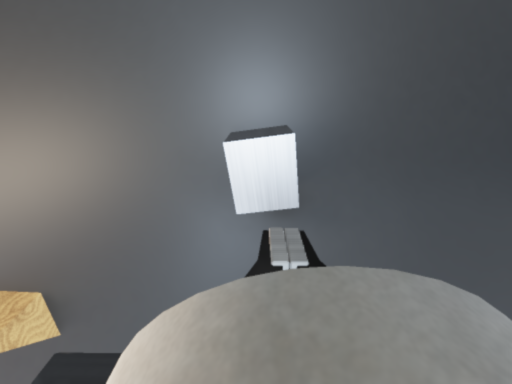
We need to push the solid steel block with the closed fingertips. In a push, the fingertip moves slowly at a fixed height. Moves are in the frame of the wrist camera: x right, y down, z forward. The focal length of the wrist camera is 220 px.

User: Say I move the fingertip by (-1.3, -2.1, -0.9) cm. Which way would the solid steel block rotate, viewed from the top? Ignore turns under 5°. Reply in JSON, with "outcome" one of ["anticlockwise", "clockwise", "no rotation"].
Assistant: {"outcome": "clockwise"}

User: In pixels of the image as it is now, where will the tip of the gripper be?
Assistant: (248, 187)

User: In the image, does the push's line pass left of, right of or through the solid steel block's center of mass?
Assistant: Left of it

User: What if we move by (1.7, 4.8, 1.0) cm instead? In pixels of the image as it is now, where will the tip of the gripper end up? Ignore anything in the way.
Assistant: (317, 341)

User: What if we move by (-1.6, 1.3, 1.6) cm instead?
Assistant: (246, 260)

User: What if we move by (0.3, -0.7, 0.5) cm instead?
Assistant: (288, 221)

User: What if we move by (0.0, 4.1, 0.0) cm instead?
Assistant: (282, 342)
